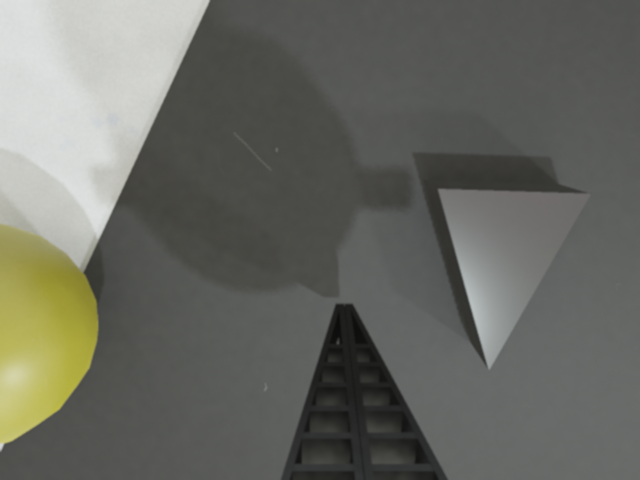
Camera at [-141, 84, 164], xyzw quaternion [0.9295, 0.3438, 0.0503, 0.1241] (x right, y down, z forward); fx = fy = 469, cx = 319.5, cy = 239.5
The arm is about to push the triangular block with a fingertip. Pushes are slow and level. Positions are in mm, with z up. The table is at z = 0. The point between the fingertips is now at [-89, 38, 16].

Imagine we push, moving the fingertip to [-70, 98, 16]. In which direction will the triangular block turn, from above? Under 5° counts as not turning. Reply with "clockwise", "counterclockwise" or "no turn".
clockwise

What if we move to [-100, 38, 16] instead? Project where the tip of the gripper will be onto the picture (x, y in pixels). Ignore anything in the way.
[318, 297]
